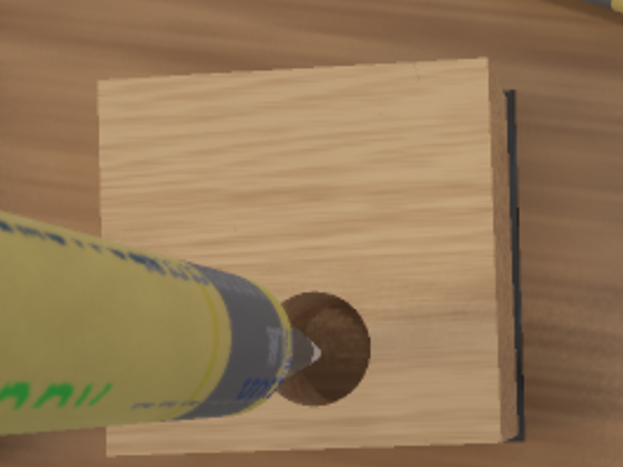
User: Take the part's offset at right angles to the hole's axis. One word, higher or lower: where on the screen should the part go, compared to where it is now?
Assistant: higher
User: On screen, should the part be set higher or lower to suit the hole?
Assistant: higher
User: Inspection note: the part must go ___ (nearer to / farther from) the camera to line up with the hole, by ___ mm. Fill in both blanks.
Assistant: Farther from, 0.8 mm
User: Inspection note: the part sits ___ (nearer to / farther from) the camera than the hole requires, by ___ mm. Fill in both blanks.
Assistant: Nearer to, 0.8 mm
